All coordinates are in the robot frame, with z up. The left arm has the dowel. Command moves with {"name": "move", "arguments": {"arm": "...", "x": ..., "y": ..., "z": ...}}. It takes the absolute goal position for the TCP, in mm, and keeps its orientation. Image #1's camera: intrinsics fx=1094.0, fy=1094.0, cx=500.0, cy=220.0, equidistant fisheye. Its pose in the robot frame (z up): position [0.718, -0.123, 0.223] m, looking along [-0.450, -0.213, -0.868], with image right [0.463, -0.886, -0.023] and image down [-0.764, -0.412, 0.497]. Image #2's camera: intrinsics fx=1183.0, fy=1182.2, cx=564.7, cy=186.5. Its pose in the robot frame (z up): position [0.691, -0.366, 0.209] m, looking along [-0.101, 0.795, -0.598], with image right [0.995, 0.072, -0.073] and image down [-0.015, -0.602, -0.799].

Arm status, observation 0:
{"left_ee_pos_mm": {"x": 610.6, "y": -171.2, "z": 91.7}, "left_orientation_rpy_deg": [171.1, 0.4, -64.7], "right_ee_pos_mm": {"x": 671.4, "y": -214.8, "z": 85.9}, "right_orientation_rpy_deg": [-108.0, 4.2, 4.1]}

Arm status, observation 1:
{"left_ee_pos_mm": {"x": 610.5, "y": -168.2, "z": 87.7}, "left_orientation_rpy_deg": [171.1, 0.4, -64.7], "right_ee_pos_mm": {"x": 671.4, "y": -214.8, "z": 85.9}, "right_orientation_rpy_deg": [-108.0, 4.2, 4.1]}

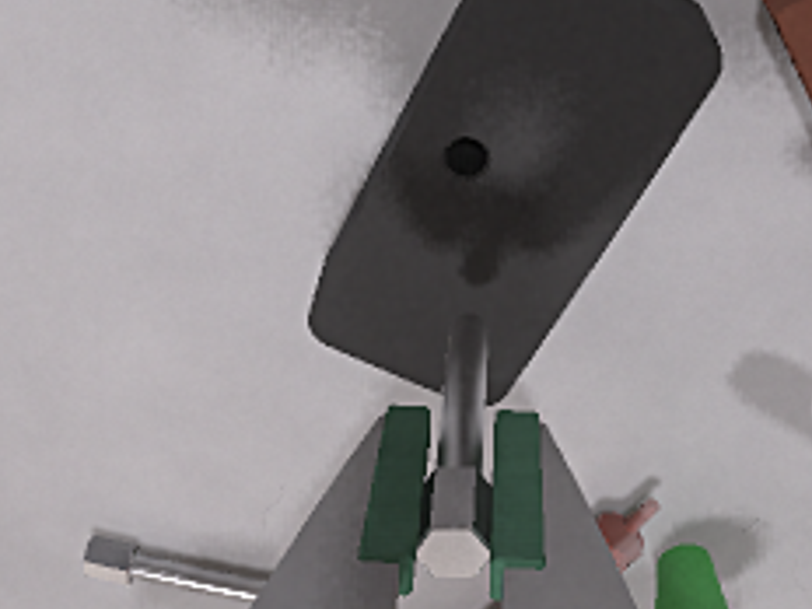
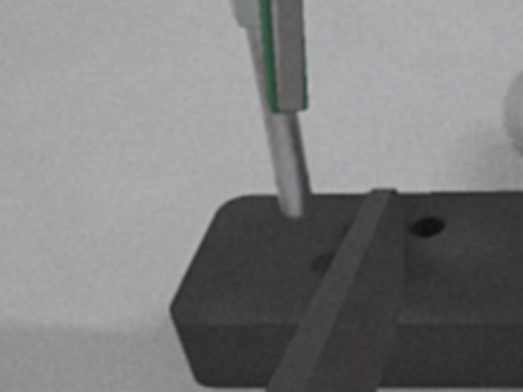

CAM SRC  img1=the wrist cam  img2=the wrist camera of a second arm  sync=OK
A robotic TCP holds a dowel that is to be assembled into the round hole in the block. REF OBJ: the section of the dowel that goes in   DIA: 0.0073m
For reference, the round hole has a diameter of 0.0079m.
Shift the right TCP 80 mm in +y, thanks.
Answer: {"name": "move", "arguments": {"arm": "right", "x": 671.4, "y": -134.8, "z": 85.9}}
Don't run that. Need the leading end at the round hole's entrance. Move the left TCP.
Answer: {"name": "move", "arguments": {"arm": "left", "x": 634.5, "y": -154.6, "z": 74.2}}
